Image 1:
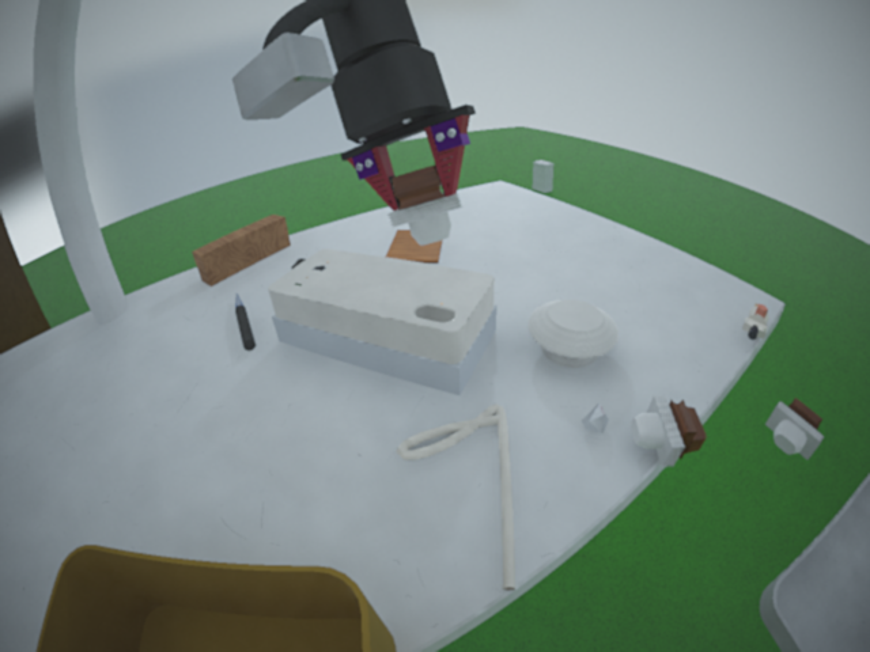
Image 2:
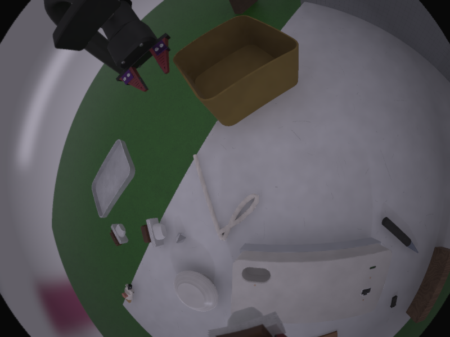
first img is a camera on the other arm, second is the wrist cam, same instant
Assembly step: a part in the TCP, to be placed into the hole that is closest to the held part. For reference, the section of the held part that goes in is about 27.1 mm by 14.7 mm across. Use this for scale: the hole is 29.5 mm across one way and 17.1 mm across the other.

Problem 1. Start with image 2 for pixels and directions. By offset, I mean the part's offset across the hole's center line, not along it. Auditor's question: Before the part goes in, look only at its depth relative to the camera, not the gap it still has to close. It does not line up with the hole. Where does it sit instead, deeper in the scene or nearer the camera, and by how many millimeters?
Deeper in the scene, 9.1 mm
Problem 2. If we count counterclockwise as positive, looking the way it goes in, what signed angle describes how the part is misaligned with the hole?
25°
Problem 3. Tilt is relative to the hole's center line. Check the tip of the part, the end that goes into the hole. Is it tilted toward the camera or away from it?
Toward the camera
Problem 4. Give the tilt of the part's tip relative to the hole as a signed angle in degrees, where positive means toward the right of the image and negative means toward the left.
-21°
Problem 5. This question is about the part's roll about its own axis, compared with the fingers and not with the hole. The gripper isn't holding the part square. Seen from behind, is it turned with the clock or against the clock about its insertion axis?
It's turned against the clock.
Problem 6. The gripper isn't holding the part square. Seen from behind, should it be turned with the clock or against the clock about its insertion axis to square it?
It should be turned with the clock.
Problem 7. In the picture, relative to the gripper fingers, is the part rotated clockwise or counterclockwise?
It's rotated counterclockwise.
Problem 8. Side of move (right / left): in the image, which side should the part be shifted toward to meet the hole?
Left
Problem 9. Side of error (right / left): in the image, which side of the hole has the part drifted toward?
Right
